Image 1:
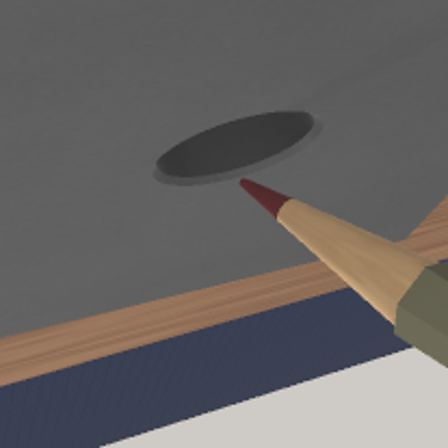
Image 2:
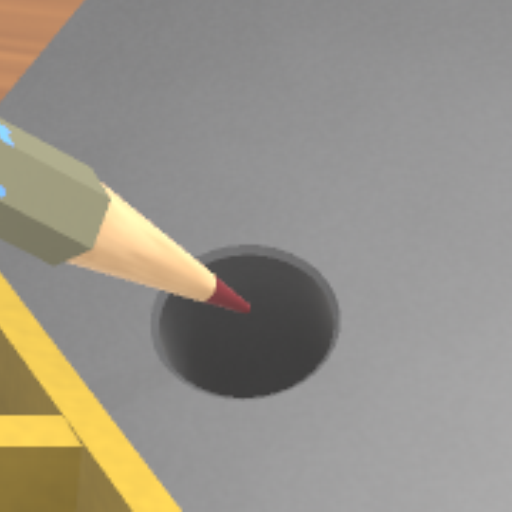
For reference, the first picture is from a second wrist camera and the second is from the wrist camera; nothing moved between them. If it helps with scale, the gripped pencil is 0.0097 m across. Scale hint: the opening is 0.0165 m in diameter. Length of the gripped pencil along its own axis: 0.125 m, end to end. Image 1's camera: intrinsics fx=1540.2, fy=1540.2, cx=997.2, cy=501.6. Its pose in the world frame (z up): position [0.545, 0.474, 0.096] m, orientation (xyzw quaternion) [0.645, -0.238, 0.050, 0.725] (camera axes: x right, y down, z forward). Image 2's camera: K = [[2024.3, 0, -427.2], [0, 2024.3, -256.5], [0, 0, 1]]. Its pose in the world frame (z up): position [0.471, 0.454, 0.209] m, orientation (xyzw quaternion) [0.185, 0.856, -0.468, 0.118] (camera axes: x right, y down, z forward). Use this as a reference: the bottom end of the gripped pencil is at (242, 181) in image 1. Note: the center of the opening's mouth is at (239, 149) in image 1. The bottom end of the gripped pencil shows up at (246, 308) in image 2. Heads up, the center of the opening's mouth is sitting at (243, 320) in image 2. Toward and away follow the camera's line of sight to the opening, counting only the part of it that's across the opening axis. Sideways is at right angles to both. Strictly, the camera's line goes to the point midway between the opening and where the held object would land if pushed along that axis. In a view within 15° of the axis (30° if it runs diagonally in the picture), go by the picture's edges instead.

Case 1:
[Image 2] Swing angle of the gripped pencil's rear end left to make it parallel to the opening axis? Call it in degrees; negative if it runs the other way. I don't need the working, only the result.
-33.0
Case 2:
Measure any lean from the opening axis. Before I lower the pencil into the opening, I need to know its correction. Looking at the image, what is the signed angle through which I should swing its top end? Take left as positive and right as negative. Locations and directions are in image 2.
-33.0°
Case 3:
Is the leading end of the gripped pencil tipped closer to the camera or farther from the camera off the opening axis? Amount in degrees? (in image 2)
farther, 0.4°
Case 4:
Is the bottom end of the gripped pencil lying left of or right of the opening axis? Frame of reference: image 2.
right
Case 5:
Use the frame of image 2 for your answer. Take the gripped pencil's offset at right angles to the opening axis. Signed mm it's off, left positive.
-1 mm
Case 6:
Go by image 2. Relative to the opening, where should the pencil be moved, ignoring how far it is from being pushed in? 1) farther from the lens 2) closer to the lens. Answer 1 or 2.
1
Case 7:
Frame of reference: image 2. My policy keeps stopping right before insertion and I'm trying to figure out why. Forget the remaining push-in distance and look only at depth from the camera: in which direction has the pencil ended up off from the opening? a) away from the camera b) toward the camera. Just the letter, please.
b
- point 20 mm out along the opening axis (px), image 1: (321, 320)
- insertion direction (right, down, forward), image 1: [-0.41, -0.91, -0.06]
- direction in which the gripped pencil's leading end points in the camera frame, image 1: [-0.84, -0.54, -0.01]
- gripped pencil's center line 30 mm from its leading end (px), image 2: (11, 184)
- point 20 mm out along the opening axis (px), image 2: (200, 188)
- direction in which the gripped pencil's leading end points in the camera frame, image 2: [0.82, 0.47, 0.33]
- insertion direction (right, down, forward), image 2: [0.37, 0.76, 0.53]
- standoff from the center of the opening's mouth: 0.004 m
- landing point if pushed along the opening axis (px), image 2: (254, 332)
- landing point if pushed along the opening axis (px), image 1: (226, 149)
